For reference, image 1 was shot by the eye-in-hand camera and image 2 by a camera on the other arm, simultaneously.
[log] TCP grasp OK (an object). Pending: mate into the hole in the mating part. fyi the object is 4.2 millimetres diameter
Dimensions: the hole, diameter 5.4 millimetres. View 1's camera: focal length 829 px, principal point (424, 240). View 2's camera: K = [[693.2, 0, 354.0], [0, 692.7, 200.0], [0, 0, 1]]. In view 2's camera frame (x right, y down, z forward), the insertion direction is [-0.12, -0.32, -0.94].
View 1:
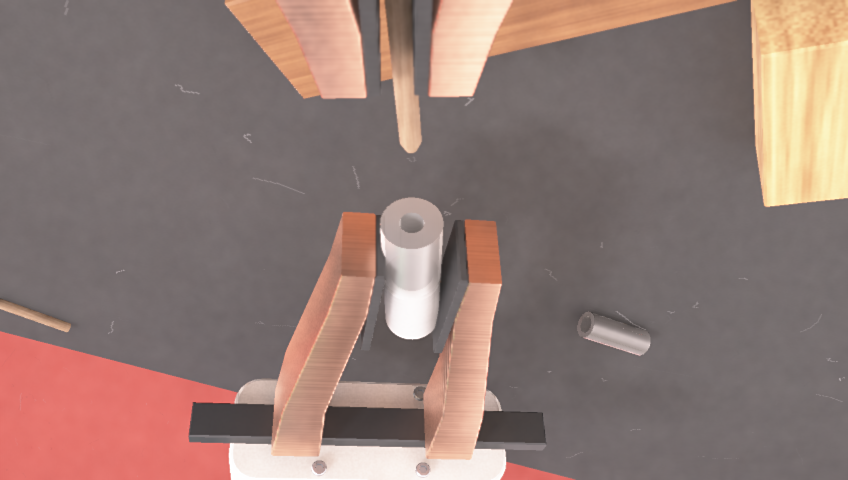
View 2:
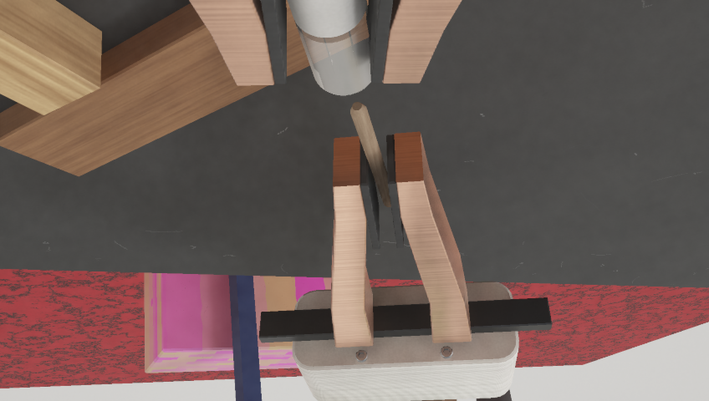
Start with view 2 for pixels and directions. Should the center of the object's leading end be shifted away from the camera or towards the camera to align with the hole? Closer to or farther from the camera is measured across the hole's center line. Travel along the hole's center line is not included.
towards
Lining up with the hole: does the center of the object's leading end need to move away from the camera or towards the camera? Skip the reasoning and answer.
towards
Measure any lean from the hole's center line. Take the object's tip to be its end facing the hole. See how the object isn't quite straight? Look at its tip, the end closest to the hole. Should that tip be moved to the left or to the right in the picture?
Right
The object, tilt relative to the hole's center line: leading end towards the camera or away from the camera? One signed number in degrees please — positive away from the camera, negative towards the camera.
4
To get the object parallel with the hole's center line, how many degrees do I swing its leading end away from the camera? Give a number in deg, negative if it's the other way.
-4
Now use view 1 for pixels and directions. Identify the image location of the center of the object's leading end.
(411, 148)
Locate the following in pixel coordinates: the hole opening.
(411, 222)
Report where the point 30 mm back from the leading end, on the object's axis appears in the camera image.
(401, 38)
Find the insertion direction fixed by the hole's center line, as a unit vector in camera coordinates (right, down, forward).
[-0.01, 0.56, 0.83]
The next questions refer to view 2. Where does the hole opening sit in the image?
(344, 66)
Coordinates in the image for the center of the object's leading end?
(357, 106)
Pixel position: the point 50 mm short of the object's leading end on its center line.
(384, 186)
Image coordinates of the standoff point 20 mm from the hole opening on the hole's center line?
(355, 108)
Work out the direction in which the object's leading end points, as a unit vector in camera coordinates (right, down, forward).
[-0.17, -0.37, -0.91]
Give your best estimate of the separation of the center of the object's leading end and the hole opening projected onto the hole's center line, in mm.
22.6 mm
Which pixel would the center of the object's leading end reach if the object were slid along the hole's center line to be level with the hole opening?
(344, 58)
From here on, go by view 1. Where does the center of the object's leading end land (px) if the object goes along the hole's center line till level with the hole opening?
(411, 215)
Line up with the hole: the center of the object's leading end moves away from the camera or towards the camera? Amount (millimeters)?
towards, 1.9 mm
